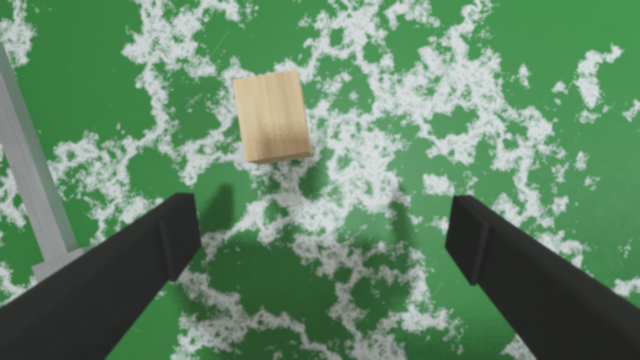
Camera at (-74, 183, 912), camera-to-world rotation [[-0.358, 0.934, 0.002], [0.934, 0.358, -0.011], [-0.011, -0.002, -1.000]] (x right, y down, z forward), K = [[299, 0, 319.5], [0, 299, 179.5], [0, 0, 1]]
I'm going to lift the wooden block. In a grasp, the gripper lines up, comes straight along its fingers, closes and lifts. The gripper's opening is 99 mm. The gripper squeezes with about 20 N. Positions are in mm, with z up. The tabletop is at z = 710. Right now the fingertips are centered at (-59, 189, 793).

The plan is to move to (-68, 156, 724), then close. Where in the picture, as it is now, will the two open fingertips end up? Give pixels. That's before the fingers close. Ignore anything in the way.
(201, 173) and (358, 174)

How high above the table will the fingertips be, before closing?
14 mm

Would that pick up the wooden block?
No.

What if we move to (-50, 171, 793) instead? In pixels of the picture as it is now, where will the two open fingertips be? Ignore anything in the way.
(148, 226) and (397, 228)

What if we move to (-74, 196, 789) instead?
(232, 190) and (473, 193)
